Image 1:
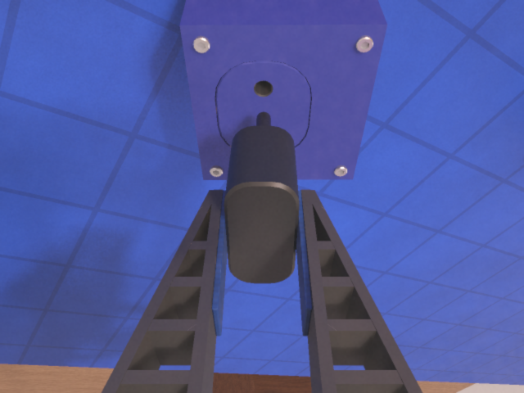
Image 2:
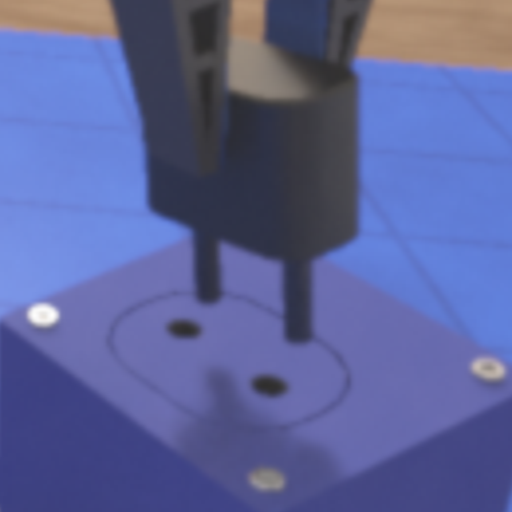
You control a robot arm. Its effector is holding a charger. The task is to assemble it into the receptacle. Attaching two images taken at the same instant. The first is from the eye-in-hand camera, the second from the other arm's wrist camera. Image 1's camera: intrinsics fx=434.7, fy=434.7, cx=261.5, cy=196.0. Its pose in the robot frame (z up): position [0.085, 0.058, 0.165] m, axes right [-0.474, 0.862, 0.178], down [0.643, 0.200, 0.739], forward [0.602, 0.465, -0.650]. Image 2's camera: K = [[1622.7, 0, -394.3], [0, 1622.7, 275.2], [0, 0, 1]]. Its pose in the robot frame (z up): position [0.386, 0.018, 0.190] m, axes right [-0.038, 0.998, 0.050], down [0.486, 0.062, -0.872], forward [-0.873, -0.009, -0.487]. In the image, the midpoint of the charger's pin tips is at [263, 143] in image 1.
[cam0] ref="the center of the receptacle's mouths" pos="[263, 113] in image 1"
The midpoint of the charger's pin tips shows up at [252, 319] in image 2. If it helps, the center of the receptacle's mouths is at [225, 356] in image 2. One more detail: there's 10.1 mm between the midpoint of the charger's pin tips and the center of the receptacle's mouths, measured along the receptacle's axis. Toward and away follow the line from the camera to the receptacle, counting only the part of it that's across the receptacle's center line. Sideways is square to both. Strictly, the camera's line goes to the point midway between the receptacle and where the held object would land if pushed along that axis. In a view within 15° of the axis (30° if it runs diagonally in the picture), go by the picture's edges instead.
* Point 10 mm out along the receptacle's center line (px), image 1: [263, 133]
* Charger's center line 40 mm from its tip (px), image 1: [261, 229]
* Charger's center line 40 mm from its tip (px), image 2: [244, 86]
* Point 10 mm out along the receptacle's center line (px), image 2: [232, 307]
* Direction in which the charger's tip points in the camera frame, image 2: [0.20, 0.89, 0.42]
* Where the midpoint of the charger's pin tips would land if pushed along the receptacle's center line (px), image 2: [245, 369]
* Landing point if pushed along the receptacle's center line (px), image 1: [263, 123]
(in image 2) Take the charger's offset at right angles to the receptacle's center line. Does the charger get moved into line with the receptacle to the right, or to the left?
left
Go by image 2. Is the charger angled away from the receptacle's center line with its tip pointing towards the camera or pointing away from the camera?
Towards
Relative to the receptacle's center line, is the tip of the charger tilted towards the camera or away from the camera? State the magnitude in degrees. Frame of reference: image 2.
Towards, 6°
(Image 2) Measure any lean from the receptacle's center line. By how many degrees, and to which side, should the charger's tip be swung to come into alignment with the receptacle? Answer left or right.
8 degrees, left
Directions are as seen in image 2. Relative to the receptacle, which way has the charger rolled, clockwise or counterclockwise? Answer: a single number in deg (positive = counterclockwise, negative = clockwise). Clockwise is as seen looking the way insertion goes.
0
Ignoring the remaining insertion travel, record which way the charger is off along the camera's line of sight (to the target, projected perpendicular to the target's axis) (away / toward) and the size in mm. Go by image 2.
Toward, 2.8 mm
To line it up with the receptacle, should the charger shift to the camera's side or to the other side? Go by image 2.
the other side
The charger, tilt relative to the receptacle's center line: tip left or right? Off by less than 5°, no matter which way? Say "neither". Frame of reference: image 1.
neither
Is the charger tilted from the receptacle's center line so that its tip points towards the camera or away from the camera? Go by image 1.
Away
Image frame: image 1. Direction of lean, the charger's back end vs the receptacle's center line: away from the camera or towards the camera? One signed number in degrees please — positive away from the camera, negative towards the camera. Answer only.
-10
